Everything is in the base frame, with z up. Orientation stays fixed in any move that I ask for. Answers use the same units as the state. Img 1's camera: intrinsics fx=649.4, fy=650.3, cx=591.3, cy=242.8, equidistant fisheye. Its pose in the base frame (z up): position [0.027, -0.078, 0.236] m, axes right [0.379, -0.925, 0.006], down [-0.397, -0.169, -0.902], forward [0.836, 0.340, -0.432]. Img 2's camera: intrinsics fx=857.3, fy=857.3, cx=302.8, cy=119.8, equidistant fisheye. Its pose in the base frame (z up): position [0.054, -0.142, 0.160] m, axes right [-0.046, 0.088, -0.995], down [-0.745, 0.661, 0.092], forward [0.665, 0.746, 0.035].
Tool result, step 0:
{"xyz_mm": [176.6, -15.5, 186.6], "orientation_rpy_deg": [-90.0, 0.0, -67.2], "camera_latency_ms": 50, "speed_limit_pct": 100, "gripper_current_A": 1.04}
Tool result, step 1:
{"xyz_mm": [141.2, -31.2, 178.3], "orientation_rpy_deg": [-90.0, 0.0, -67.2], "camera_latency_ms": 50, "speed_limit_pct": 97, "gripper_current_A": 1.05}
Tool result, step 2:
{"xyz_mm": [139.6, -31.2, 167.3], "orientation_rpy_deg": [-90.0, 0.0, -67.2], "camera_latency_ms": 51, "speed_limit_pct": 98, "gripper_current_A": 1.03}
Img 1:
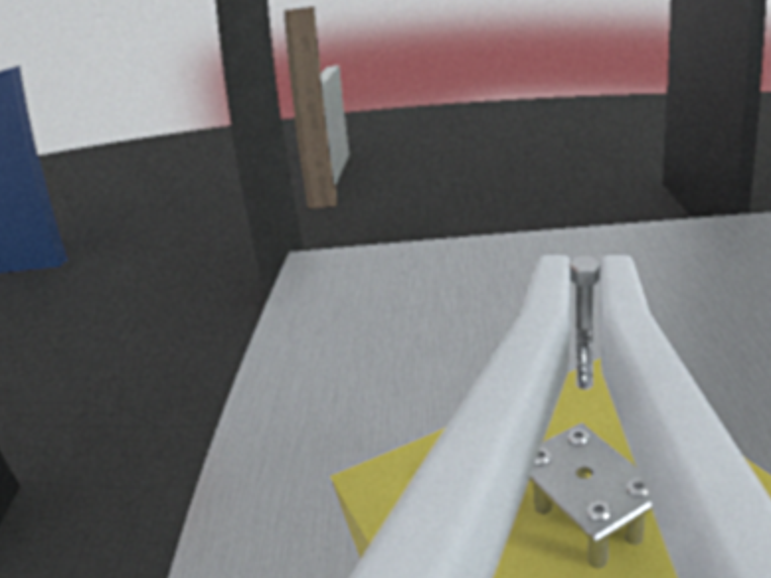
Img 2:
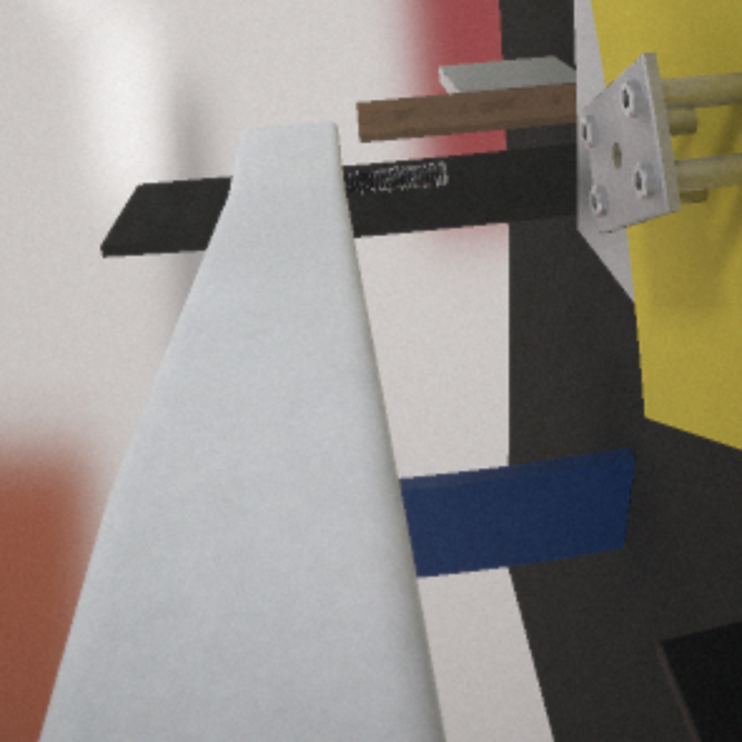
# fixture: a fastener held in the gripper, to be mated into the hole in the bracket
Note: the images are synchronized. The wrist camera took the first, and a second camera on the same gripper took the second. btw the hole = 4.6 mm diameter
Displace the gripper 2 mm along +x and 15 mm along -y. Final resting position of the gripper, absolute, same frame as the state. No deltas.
[141.6, -46.2, 167.3]
